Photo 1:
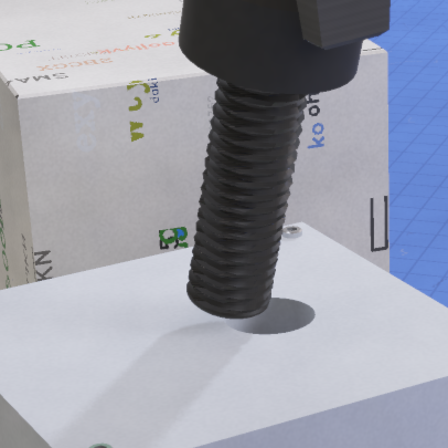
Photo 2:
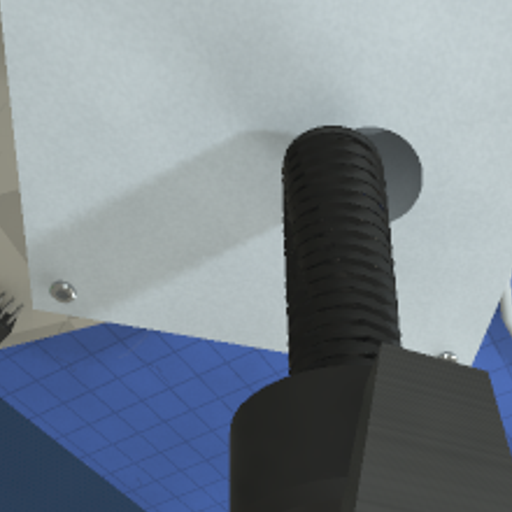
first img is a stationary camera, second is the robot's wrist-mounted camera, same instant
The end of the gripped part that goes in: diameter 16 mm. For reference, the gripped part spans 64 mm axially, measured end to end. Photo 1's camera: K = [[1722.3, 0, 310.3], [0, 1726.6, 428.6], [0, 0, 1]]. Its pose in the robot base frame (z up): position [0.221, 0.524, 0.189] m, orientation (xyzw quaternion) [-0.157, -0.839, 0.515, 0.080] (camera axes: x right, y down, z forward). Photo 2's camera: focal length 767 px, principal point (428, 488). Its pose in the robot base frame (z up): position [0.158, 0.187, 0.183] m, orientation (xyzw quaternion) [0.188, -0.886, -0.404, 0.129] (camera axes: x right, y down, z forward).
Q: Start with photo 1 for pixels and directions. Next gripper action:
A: Tilt the gripped part's rear end 11° left and 9° farther from the camera, pivoting on its leading end. Shift the gripped part 7.4 mm right and 0.6 mm farther from the camera. Then push it straight in.
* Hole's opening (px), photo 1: (269, 315)
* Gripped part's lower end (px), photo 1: (227, 297)
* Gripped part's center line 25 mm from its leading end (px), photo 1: (247, 176)
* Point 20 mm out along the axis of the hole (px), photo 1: (264, 213)
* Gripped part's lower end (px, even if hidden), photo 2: (332, 165)
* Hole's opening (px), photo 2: (371, 178)
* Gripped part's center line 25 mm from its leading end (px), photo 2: (341, 291)
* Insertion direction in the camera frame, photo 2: [-0.08, -0.76, 0.64]
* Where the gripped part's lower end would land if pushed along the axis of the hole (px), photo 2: (332, 152)
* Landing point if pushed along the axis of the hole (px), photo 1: (229, 318)

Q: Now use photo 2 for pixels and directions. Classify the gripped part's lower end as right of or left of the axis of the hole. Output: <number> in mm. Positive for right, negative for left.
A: -6.1

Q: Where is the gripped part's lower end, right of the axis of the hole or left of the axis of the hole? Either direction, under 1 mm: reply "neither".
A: Left
